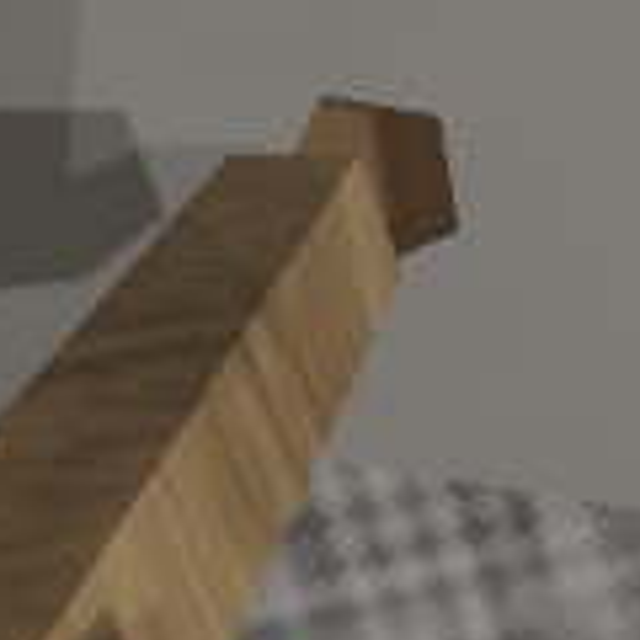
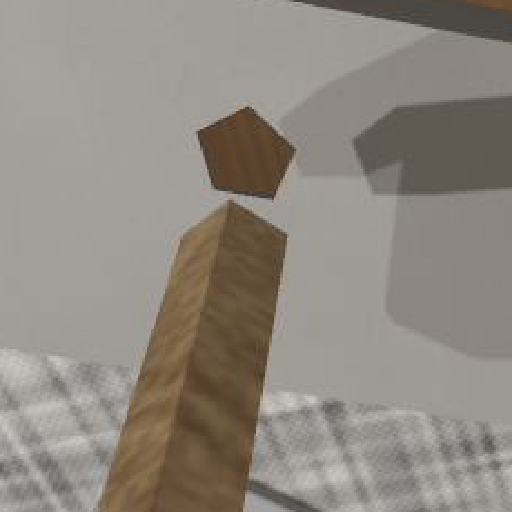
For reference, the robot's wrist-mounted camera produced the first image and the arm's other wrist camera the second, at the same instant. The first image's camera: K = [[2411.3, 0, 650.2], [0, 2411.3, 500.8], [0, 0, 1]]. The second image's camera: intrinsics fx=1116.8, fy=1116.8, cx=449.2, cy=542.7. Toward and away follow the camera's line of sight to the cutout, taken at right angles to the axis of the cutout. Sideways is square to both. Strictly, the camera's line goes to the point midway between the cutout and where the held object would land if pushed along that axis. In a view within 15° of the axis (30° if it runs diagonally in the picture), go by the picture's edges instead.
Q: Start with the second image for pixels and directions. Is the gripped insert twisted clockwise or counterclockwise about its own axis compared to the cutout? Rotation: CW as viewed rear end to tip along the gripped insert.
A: Counterclockwise
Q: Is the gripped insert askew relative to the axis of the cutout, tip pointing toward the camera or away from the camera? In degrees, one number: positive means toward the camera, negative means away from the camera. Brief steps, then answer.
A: Tip at [237, 250]
30 mm back along its center line: [206, 387]
If it were straight, that would be at [194, 389]
The difference has a component of 5.4 px toward the camera
At about 7.38 px/mm, that's 5.4 / 7.38 = 0.7 mm
Its rear end leans asin(0.7 / 30) = 1° that way, so its tip points away from the camera
=> -1
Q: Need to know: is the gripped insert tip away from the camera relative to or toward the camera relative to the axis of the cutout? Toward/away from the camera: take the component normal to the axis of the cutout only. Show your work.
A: The second image: tip at [237, 250], cutout at [245, 156]
The first image: tip at [298, 241], cutout at [370, 184]
Let g be the gap along the axis, d the offset away from the second image's camera, and s the offset to the right in the second image
s ≈ 2.8 mm
In the second image it looks 11.2 mm out along the axis: 0.44 g + 0.9 d - 0.02 s = 11.2
In the first image it looks 5.2 mm out along the axis: 0.24 g - 0.97 d + 0.02 s = 5.2
Solving: g = 24.2 mm, d = 0.7 mm
=> Away
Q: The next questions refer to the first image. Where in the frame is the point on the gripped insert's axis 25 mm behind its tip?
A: [223, 357]
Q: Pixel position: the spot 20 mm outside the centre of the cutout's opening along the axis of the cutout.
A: [341, 251]
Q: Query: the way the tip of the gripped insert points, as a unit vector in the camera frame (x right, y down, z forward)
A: [0.03, -0.35, 0.94]
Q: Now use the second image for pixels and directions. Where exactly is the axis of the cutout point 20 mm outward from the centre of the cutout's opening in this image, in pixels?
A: [222, 223]
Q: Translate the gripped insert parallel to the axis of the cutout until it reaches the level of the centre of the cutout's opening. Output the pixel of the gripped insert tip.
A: [263, 167]
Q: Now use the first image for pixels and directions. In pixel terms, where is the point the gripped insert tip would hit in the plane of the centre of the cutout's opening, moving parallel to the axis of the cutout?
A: [338, 161]
